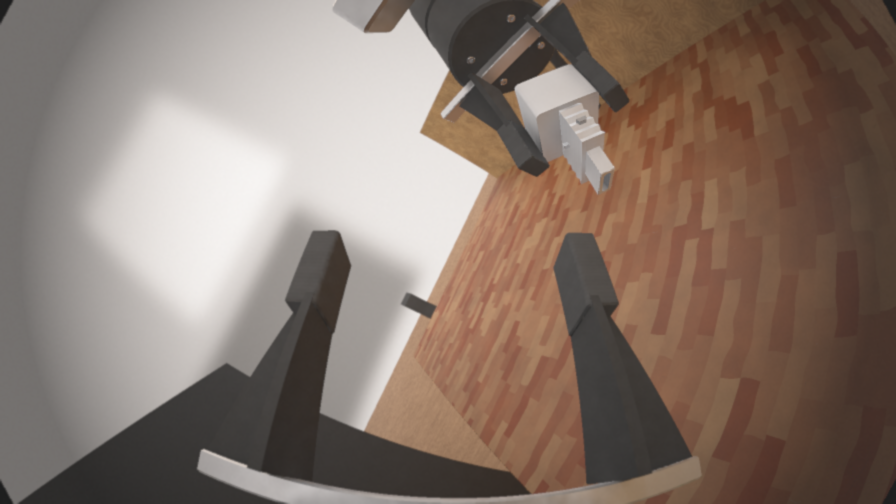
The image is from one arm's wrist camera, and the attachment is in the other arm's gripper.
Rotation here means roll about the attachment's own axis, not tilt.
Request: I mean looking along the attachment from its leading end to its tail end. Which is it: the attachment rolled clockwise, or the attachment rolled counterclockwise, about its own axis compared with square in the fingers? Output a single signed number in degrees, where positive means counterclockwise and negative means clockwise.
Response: -28
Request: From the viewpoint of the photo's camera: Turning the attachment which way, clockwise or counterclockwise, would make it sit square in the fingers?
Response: counterclockwise
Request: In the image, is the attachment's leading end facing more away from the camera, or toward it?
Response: toward
